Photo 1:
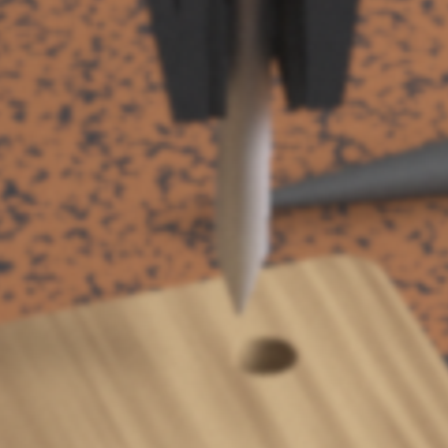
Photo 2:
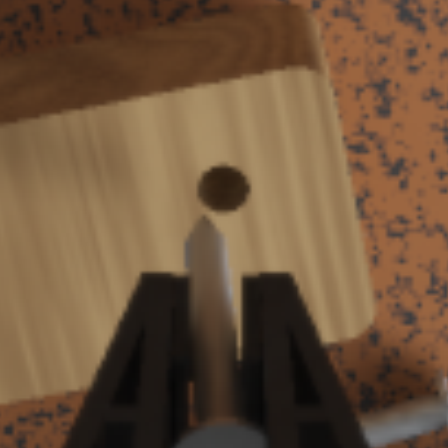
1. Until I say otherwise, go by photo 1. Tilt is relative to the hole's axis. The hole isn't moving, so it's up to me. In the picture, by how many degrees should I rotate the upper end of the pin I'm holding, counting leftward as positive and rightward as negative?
2°
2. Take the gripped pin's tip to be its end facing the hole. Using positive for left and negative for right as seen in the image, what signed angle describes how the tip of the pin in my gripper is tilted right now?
2°
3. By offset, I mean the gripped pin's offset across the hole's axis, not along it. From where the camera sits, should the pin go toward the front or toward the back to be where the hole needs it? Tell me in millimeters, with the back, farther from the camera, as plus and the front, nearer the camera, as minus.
+1.1 mm
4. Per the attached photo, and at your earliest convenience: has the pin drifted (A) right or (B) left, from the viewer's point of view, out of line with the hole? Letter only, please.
B
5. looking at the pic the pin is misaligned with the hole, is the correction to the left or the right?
to the right
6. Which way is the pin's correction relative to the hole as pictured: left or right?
Right
